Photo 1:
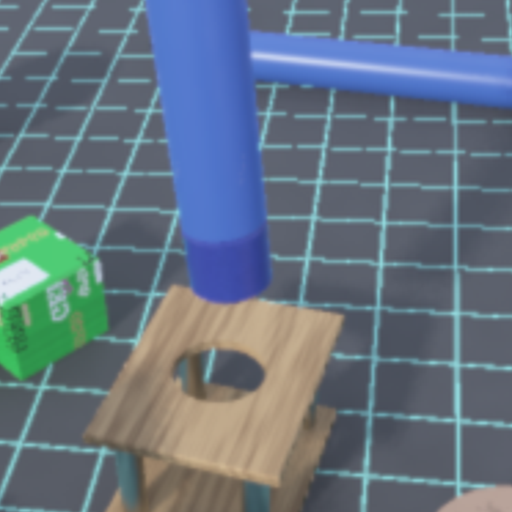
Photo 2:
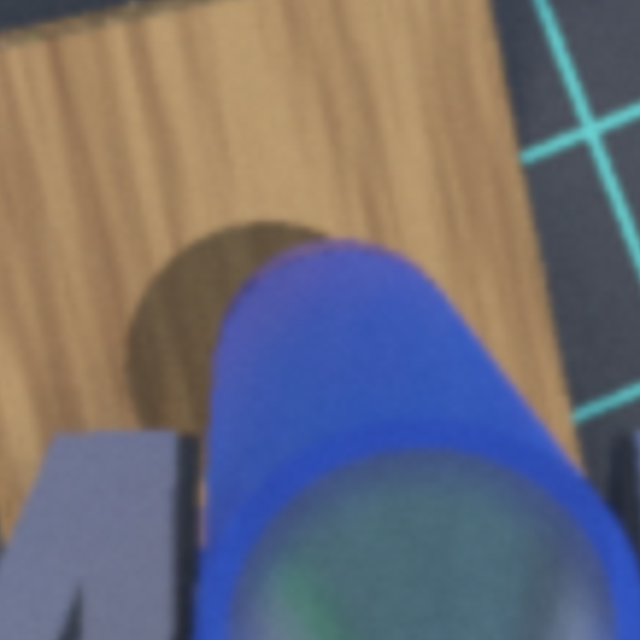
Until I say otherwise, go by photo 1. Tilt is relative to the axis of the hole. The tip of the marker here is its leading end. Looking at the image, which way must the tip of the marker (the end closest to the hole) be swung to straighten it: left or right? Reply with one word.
left
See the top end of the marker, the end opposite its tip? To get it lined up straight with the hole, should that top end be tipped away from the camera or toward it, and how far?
Toward the camera, 4 degrees.
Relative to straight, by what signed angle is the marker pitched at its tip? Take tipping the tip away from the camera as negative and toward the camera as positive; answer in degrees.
+4°
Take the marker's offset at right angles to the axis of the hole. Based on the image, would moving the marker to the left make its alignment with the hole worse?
No
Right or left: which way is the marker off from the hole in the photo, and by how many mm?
Right, 2 mm
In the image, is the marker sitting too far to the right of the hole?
Yes
